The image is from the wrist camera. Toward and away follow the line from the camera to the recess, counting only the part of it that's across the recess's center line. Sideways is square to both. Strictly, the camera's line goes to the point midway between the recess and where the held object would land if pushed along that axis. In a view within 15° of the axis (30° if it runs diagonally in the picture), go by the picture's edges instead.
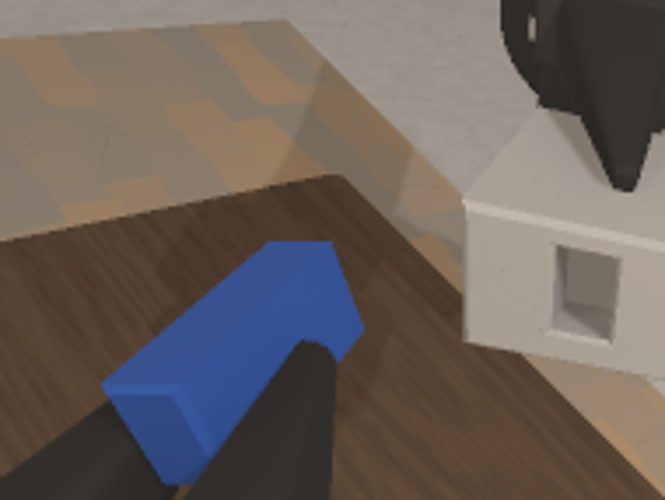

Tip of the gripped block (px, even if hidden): [321, 284]
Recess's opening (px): [582, 297]
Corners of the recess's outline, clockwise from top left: [554, 248], [617, 261], [608, 343], [549, 331]
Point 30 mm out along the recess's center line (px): [527, 418]
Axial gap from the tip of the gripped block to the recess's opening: 9 mm
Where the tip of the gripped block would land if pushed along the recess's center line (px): [351, 254]

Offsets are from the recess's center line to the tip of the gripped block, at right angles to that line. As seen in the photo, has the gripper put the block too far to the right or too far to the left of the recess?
It has put it too far to the left.

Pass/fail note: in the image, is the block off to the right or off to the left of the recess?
Off to the left

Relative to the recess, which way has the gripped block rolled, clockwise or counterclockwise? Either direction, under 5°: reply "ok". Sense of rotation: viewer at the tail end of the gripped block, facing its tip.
Counterclockwise
